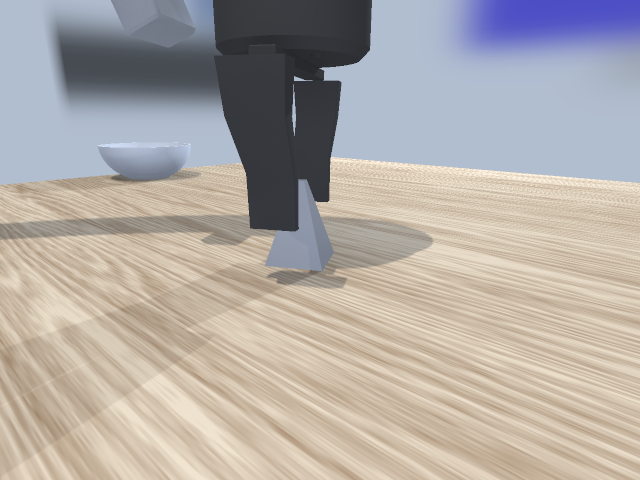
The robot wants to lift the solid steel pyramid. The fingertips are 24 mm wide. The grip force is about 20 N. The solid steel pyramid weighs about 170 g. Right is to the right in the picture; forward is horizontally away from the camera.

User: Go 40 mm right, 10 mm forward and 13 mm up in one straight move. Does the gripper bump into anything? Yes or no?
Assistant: No
